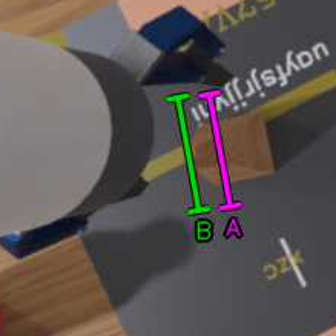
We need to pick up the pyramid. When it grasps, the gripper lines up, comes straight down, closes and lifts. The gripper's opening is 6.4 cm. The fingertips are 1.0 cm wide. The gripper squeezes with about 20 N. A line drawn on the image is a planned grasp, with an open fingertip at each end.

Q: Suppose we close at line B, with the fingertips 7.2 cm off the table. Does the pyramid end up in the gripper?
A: Yes.
